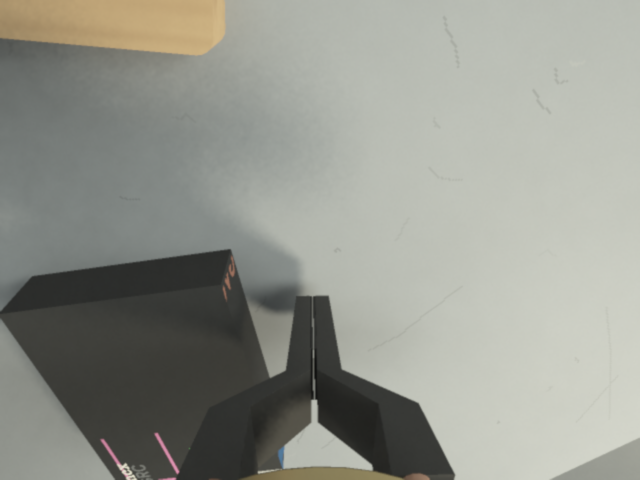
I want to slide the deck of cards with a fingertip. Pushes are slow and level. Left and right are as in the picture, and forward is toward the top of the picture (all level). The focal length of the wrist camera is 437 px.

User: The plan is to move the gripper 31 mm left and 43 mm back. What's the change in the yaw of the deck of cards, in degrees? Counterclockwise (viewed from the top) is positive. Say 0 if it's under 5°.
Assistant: -20

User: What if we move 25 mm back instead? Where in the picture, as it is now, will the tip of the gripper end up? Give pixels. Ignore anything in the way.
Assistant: [313, 376]
